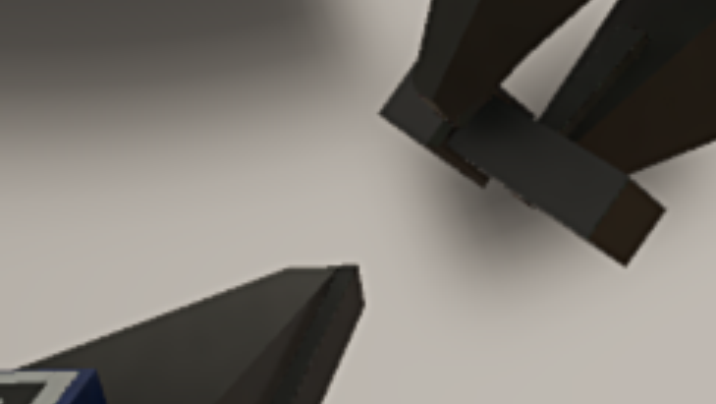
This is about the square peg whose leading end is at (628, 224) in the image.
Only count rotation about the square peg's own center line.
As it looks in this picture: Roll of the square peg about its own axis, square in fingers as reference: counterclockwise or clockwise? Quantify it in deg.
Counterclockwise, 8°
